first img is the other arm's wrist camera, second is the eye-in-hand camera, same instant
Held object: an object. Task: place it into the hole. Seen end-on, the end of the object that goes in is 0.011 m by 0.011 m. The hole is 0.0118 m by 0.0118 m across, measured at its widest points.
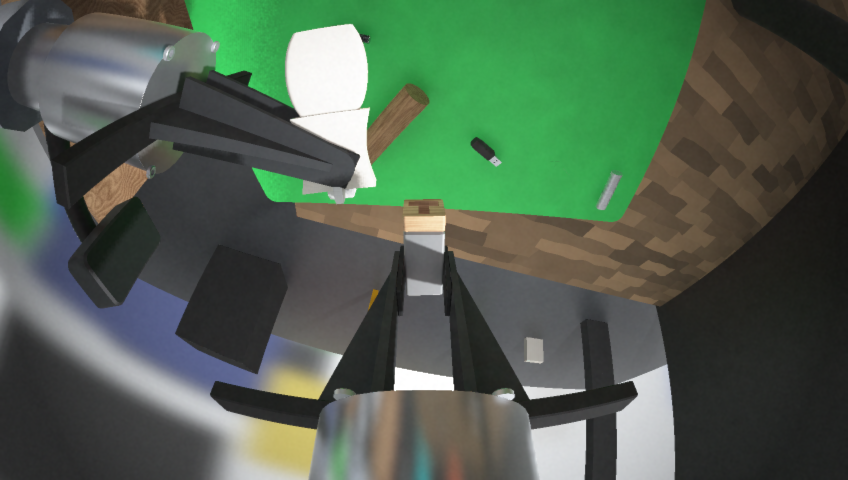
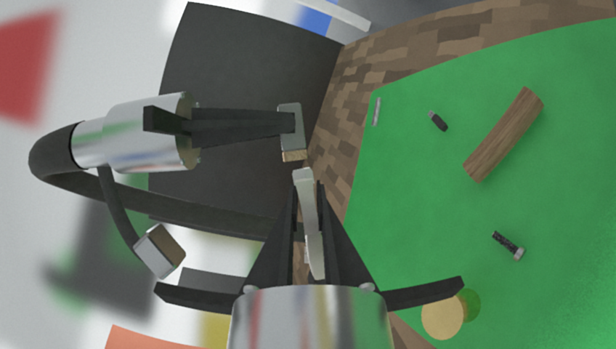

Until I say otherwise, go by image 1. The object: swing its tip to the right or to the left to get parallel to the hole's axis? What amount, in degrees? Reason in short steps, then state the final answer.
Tip at (341, 199)
50 mm back along its center line: (326, 68)
If it were straight, that would be at (329, 67)
The difference has a component of 4.8 px to the left
At about 2.85 px/mm, that's 4.8 / 2.85 = 1.7 mm
Its back end leans asin(1.7 / 50) = 2° that way, so its tip points to the right
Answer: Left, 2 degrees
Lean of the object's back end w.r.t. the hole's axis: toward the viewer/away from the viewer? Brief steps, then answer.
If it were straight, the object would be seen about 68° from end-on
It's seen about 71° from end-on
Its back end leans 71 - 68 = 3° away from the viewer, so its tip points toward the viewer
Answer: Away
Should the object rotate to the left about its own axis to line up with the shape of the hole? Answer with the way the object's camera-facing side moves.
Yes
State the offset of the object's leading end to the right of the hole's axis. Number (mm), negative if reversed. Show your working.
Tip at (341, 199), hole at (423, 207)
Gap along the axis ≈ 3.9 mm
Pushed straight in, it lands at (342, 208)
Its miss has a component of 81.3 px to the left
Scale that way ≈ 2.59 px/mm
Offset = 81.3 / 2.59 = 31.4 mm
Answer: -31.4
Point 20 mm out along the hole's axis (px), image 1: (423, 156)
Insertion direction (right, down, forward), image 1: [0.00, 0.86, 0.51]
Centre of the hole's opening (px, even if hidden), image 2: (295, 159)
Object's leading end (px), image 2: (301, 168)
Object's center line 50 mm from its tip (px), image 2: (316, 250)
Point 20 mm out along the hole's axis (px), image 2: (298, 187)
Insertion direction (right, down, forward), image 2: [-0.12, -0.99, -0.12]
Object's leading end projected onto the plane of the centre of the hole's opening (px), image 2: (300, 162)
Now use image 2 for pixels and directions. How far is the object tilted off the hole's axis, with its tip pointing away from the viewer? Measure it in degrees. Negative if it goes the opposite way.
2
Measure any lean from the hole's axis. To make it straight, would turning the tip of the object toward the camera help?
Yes
